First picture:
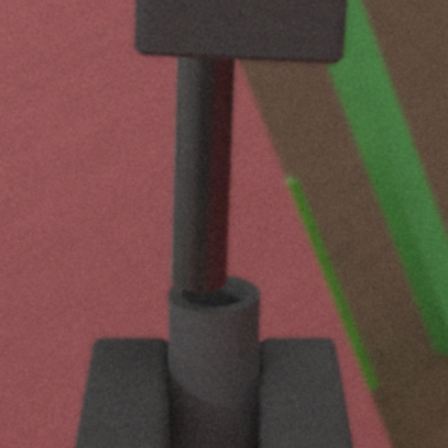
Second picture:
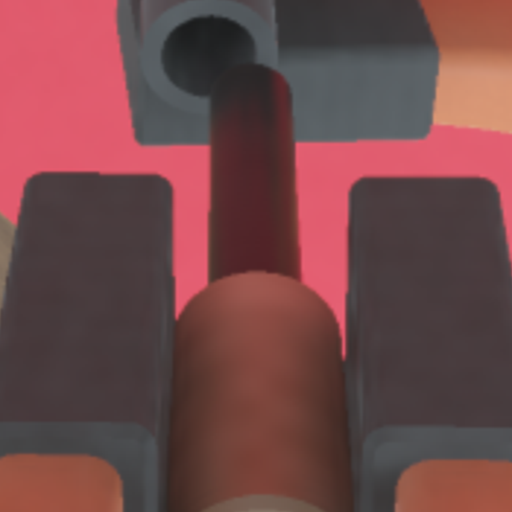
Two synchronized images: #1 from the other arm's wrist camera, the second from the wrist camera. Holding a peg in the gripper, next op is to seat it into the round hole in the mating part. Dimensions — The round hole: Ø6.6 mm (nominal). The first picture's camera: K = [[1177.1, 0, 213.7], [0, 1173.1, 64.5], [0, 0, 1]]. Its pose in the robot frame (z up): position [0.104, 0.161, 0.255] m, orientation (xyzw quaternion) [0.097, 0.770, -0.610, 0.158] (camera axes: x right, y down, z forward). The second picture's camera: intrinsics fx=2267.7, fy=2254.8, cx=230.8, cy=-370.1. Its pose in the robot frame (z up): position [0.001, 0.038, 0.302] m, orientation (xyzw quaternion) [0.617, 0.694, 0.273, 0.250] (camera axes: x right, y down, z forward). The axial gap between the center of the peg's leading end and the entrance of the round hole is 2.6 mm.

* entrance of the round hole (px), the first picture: (214, 292)
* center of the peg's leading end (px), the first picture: (198, 280)
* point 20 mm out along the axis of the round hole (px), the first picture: (214, 104)
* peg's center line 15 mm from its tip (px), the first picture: (203, 134)
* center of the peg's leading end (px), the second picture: (250, 98)
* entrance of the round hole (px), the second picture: (209, 56)
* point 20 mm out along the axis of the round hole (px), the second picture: (216, 240)
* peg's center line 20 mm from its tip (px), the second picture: (255, 281)
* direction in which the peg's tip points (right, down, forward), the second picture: [-0.01, -0.35, 0.94]
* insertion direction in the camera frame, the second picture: [-0.03, -0.38, 0.92]
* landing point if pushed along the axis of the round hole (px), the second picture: (249, 77)
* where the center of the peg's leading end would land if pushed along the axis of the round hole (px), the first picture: (199, 304)
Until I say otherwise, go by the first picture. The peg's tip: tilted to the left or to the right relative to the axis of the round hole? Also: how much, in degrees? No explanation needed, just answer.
1.9° left
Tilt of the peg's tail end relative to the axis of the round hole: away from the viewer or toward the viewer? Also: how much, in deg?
1.5° away
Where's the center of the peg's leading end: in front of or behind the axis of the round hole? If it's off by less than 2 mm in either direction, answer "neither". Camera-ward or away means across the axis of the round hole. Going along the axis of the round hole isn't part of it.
in front
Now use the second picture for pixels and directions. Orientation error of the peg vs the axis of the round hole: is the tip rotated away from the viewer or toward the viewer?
away
